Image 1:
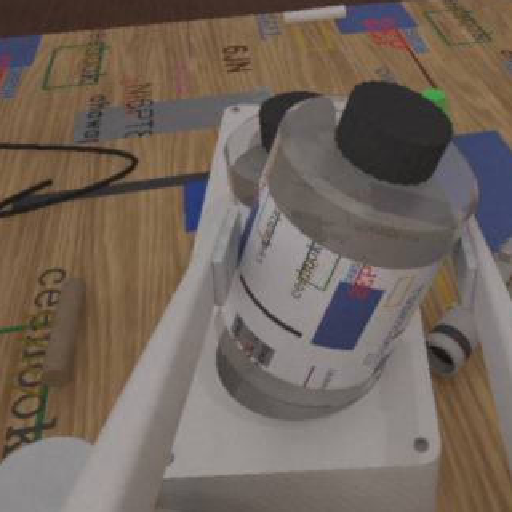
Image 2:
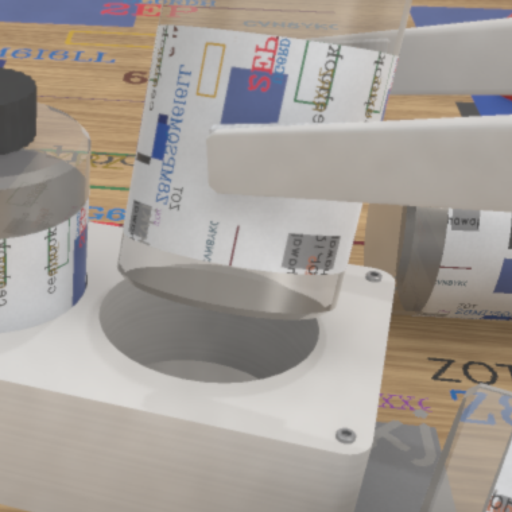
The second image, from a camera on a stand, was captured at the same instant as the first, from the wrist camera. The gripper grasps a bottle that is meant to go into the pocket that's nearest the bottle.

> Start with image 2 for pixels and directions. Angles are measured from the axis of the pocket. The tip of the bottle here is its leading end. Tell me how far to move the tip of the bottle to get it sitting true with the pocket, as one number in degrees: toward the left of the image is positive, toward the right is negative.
-4.0°

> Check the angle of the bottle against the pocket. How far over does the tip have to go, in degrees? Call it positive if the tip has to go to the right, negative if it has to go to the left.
+4.0°

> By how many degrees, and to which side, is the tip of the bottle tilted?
4.0° to the left

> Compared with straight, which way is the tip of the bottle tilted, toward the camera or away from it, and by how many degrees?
Toward the camera, 20.0°

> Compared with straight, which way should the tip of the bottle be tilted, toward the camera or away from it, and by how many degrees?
Away from the camera, 20.0°

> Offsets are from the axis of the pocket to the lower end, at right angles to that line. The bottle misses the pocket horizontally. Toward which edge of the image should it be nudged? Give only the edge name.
left

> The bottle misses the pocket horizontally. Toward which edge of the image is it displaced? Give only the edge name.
right

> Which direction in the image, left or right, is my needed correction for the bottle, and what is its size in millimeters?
Left, 2.9 mm
